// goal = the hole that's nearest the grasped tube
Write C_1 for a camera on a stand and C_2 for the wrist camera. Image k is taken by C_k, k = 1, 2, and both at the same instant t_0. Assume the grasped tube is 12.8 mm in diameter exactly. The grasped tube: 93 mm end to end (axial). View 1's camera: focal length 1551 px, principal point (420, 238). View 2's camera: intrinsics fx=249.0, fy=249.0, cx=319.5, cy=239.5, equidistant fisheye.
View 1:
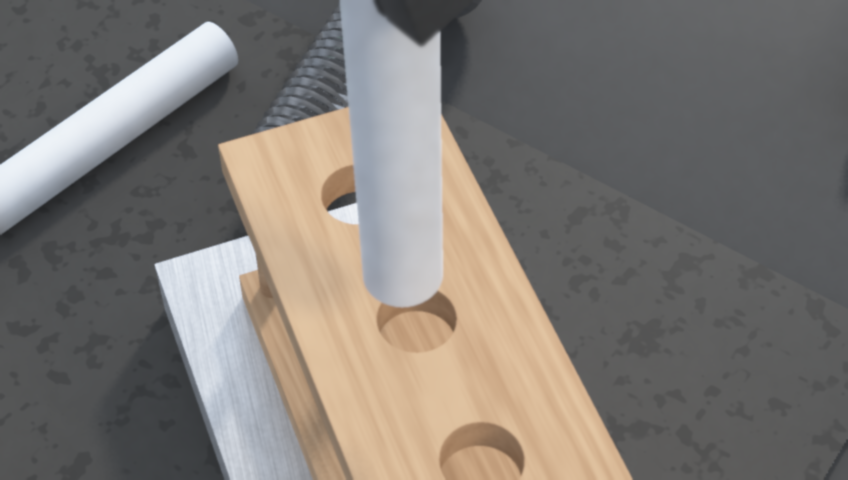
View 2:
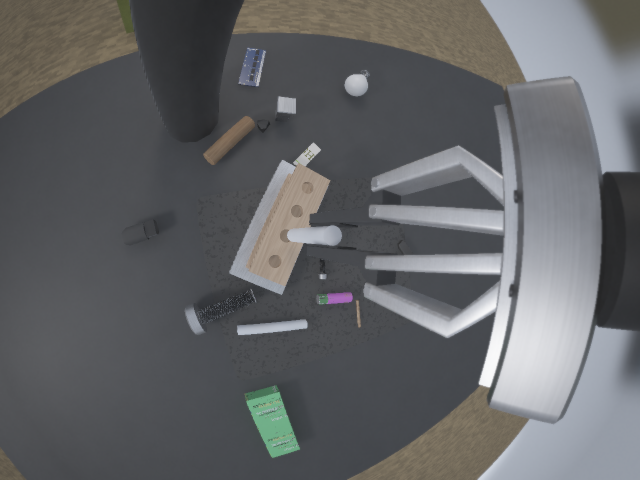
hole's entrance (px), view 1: (416, 318)
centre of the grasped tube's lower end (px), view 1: (403, 277)
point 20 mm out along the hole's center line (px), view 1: (416, 249)
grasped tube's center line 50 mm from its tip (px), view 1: (392, 58)
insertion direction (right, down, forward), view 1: [0.00, 0.59, 0.80]
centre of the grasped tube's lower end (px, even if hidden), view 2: (293, 235)
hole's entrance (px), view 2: (286, 235)
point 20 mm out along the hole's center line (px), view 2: (291, 235)
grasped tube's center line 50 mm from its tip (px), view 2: (310, 235)
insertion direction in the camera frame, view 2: [-0.37, 0.01, 0.93]
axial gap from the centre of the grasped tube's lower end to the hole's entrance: 15.7 mm
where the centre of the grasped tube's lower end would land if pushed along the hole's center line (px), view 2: (289, 235)
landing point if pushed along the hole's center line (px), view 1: (403, 331)
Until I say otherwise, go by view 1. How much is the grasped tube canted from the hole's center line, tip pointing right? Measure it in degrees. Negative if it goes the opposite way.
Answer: +1
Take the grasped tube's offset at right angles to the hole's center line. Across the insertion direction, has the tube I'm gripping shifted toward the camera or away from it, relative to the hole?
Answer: It has shifted toward the camera.
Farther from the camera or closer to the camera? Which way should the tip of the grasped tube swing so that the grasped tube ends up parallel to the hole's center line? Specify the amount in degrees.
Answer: farther, 1°
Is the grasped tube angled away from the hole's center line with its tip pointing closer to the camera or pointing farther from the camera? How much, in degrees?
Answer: closer, 1°
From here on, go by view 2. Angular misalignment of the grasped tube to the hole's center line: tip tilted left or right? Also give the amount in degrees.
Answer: 0°
